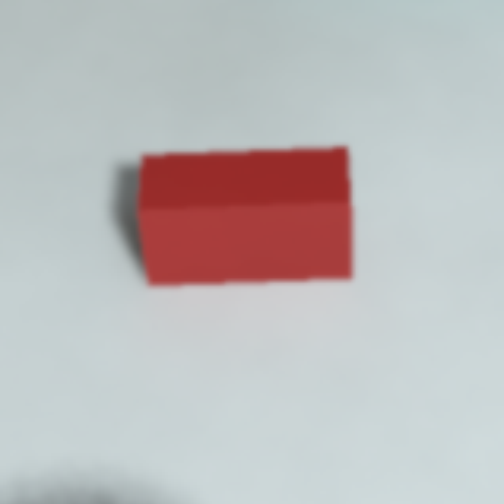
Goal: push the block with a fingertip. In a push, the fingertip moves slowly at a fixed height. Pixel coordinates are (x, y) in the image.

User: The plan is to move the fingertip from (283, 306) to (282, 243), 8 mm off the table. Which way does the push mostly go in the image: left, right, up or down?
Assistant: up

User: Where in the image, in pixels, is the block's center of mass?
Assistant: (247, 217)

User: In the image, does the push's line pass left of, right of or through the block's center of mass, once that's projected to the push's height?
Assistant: Right of it

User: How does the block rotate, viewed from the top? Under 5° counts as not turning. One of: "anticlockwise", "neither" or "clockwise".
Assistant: anticlockwise
